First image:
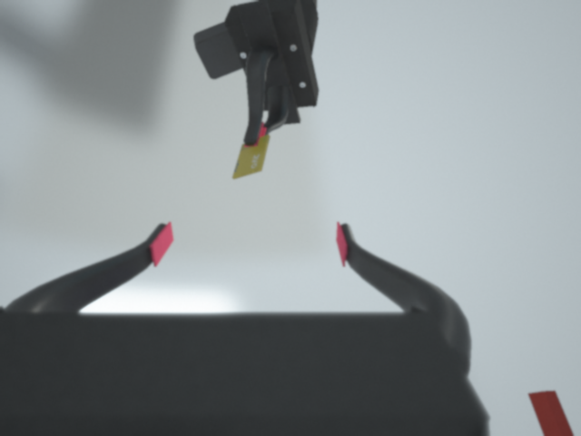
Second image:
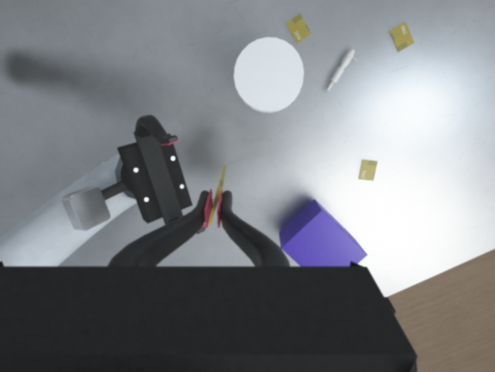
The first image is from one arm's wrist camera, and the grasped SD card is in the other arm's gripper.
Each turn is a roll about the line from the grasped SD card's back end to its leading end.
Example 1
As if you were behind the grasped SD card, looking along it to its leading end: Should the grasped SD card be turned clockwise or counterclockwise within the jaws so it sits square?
counterclockwise

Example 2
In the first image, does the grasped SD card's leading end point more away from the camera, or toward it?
toward
